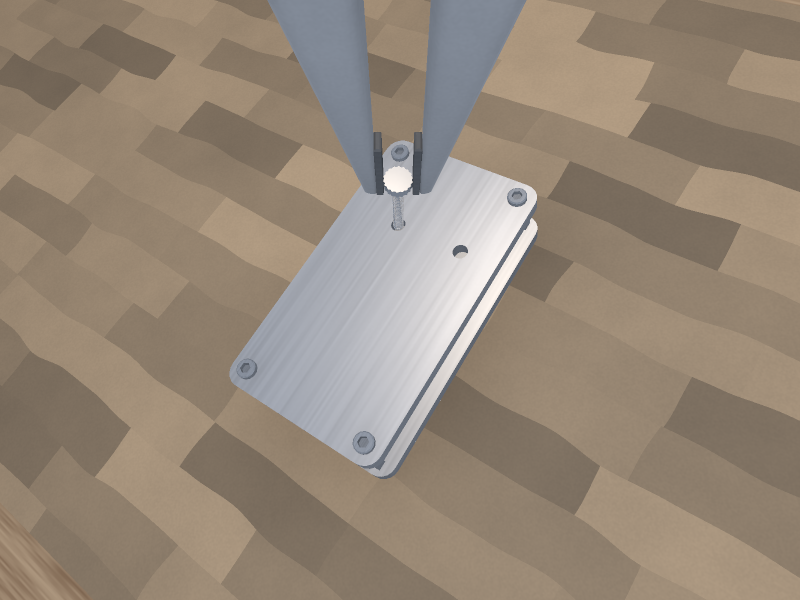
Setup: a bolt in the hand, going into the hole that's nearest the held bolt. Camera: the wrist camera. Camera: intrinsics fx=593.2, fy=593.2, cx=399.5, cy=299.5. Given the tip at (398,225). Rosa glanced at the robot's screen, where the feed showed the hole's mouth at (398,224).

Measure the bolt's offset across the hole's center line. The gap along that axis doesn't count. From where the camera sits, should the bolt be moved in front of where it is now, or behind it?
behind
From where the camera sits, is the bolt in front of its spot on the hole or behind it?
in front
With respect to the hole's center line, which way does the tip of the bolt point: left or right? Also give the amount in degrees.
9° left
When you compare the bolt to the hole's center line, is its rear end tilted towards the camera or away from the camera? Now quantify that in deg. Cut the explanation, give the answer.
12° towards
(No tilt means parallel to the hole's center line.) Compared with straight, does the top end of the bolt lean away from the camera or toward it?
toward
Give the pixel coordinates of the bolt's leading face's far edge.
(396,220)
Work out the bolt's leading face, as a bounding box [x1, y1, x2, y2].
[393, 220, 403, 229]
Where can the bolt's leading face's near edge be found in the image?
(399,229)
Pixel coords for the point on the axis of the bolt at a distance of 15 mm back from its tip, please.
(398,201)
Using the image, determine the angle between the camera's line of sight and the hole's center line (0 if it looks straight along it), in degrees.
35
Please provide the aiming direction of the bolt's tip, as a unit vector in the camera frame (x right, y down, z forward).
[0.00, 0.30, 0.95]
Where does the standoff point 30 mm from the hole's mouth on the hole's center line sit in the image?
(373,162)
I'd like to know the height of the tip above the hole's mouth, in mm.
9
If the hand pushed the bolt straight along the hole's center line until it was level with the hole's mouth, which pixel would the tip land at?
(404,241)
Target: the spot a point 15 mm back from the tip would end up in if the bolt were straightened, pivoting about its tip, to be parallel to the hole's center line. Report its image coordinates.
(386,194)
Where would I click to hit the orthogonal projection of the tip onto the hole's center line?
(391,208)
